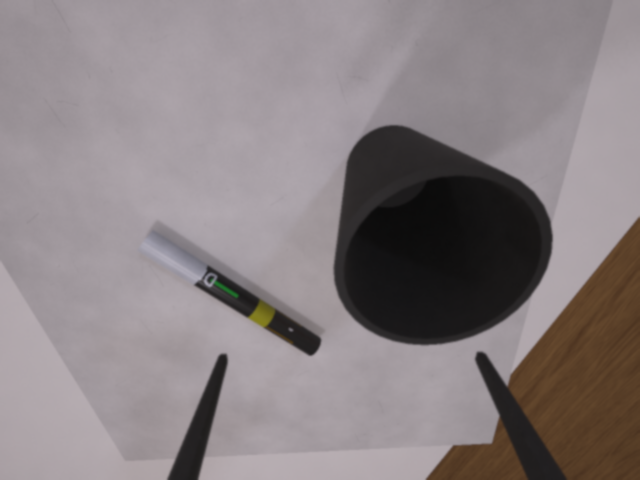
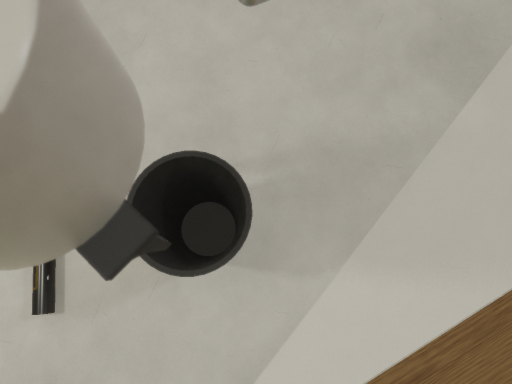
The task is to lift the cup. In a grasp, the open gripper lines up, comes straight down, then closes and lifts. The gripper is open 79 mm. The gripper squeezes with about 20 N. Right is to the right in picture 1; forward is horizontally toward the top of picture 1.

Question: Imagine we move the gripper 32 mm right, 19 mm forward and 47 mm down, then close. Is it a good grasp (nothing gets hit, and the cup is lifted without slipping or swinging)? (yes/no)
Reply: yes

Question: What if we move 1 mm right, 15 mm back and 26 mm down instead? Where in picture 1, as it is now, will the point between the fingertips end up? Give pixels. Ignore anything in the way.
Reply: (347, 331)

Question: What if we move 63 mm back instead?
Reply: (344, 466)

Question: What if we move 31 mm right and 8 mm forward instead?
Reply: (452, 338)
